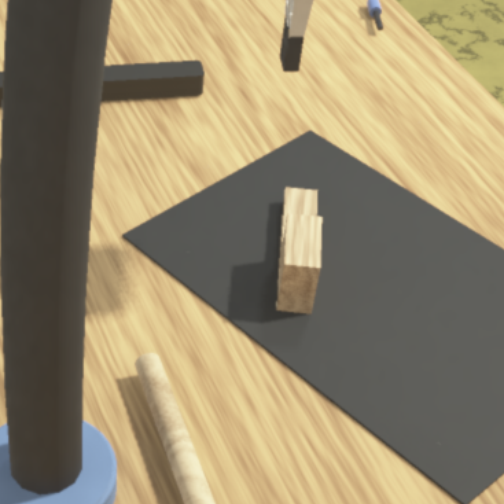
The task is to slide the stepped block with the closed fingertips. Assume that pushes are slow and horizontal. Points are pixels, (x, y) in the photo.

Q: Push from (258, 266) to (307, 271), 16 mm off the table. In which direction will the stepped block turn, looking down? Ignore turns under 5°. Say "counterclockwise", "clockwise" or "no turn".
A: counterclockwise
